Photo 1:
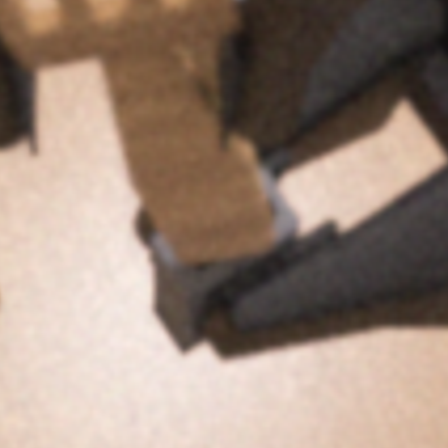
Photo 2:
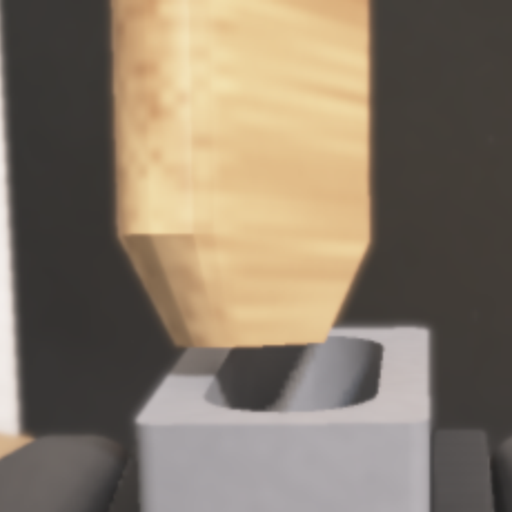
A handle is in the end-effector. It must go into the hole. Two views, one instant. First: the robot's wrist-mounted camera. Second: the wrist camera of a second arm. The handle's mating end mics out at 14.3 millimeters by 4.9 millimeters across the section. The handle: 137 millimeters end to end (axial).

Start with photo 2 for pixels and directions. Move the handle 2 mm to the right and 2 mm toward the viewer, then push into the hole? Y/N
No. Tilt the handle's back end 8 degrees toward the viewer, pivoting on its leading end. Roll it 24 degrees anticlockwise, as seen from its back end. Then make that move, and push it straight in.
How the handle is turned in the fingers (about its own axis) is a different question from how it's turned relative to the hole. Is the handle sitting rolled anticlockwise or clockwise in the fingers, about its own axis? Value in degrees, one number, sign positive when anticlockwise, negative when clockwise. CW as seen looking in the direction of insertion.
7
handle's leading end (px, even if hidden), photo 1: (226, 245)
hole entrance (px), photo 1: (227, 230)
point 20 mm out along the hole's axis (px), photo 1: (234, 190)
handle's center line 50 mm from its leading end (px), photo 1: (190, 166)
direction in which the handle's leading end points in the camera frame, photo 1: [0.13, 0.25, 0.96]
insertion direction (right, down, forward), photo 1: [0.00, 0.32, 0.95]
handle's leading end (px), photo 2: (253, 344)
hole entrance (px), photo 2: (299, 369)
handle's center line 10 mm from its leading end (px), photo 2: (249, 79)
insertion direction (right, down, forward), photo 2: [0.01, 0.96, 0.29]
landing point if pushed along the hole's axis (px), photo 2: (253, 363)
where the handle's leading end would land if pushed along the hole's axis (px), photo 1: (226, 247)
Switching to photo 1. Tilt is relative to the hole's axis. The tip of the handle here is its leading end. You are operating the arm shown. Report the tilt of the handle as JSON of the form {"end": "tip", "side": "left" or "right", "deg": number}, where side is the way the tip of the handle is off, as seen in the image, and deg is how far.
{"end": "tip", "side": "right", "deg": 6}
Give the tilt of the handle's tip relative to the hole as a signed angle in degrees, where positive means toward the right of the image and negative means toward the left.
+6°
